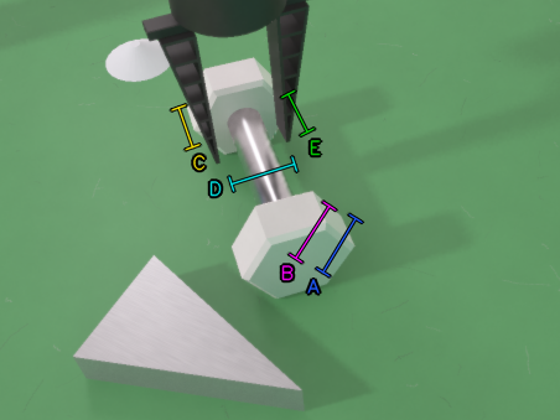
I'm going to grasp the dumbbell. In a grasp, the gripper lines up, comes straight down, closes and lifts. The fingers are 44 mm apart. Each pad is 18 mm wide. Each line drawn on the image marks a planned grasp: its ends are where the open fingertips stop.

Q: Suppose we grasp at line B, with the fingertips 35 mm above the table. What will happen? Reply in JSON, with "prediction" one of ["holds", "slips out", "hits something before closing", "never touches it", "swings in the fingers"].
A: {"prediction": "hits something before closing"}
